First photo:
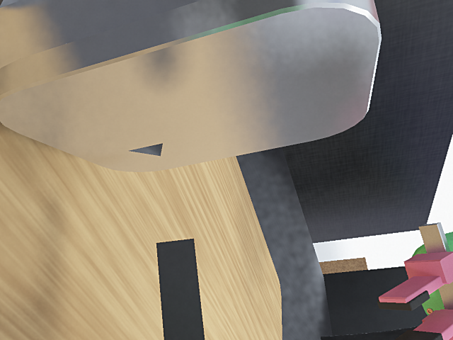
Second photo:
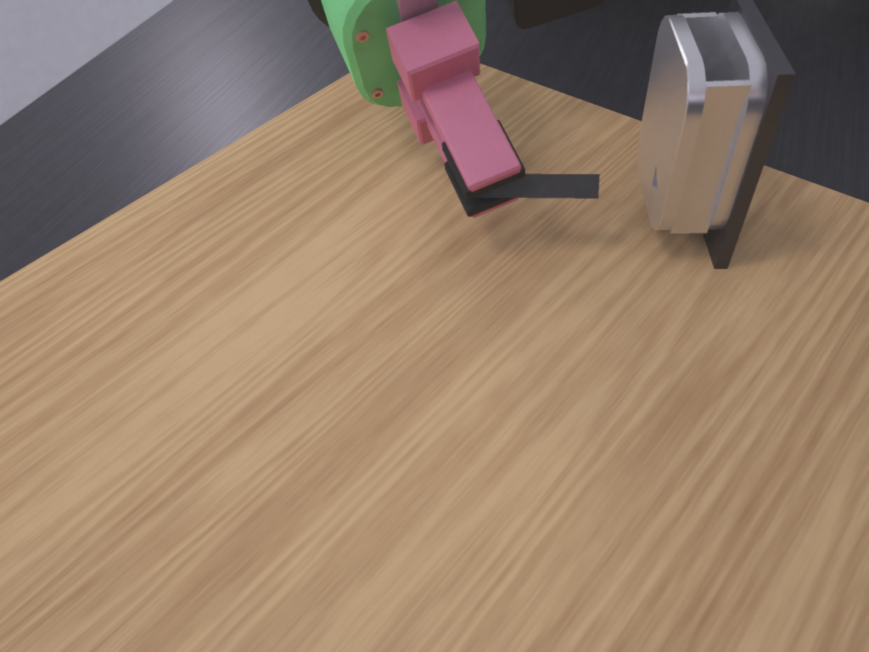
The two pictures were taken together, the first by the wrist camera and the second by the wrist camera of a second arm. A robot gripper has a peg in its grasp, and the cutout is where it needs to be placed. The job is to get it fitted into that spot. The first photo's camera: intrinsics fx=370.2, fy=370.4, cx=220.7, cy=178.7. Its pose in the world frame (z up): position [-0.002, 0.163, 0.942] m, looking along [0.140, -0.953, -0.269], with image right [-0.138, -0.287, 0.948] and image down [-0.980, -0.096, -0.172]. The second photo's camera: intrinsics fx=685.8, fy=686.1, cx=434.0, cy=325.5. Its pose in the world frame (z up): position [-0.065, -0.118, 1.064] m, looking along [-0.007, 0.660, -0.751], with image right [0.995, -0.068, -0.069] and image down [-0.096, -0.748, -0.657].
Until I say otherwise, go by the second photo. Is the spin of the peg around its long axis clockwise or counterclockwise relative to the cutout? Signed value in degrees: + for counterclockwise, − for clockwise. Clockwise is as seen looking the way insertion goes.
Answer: -23

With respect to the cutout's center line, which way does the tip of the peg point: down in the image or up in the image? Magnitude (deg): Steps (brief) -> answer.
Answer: Tip at [598, 186]
30 mm back along its center line: [515, 185]
If it were straight, that would be at [515, 188]
The difference has a component of 2.9 px up in the image
At about 2.77 px/mm, that's 2.9 / 2.77 = 1.0 mm
Its back end leans asin(1.0 / 30) = 2° that way, so its tip points down in the image
=> Down, 2 deg

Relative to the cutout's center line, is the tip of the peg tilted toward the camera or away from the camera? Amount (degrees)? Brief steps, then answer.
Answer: If it were straight, the peg would be seen about 81° from end-on
It's seen about 81° from end-on
Its back end leans 81 - 81 = 0°
=> 0 deg

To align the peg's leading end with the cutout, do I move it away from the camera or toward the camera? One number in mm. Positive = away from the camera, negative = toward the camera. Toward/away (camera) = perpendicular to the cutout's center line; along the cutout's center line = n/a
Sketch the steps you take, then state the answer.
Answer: The second photo: tip at [598, 186], cutout at [655, 179]
The first photo: tip at [175, 241], cutout at [150, 150]
Let g be the gap along the axis, d the offset away from the second photo's camera, and s the offset downward in the second photo
s ≈ 1.8 mm
In the second photo it looks 19.7 mm out along the axis: 0.97 g + 0.22 d = 19.7
In the first photo it looks 4.5 mm across the axis (right is positive): -0.9 d - 0.43 s = 4.5
Solving: g = 21.6 mm, d = -5.9 mm
=> 5.9
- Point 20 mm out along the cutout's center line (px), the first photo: [155, 234]
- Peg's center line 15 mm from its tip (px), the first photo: [181, 308]
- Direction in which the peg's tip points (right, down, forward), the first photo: [-0.13, -0.95, 0.27]
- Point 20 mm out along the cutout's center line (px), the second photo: [600, 181]
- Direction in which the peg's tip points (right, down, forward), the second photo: [1.00, 0.02, -0.07]
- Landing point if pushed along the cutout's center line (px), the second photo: [658, 184]
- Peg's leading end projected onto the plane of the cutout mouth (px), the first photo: [169, 155]
